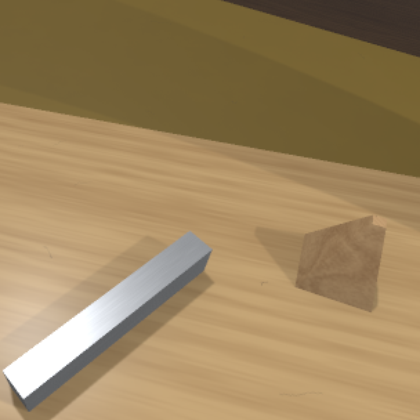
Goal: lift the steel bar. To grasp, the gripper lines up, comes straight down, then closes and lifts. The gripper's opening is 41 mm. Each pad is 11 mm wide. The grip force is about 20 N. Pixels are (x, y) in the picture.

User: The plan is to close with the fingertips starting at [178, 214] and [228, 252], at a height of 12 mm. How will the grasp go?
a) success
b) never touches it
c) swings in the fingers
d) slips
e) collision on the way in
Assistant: b
